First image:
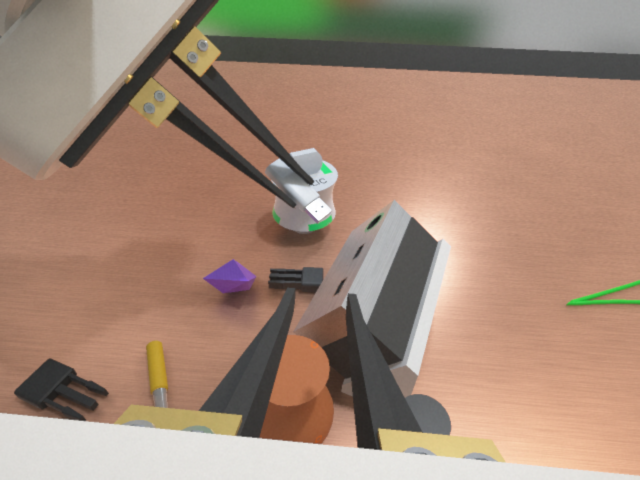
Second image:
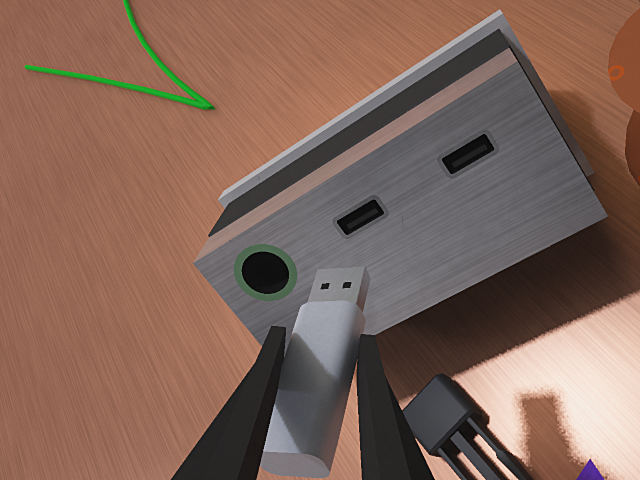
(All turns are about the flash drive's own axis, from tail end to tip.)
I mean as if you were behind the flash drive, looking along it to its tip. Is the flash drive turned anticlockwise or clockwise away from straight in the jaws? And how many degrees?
22° anticlockwise
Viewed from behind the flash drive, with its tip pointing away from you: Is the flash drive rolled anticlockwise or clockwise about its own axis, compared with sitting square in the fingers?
Anticlockwise
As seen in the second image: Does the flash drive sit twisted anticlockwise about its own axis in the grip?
Yes
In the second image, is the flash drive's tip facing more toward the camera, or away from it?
Away
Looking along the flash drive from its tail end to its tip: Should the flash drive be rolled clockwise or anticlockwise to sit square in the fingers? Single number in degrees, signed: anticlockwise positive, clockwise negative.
-22
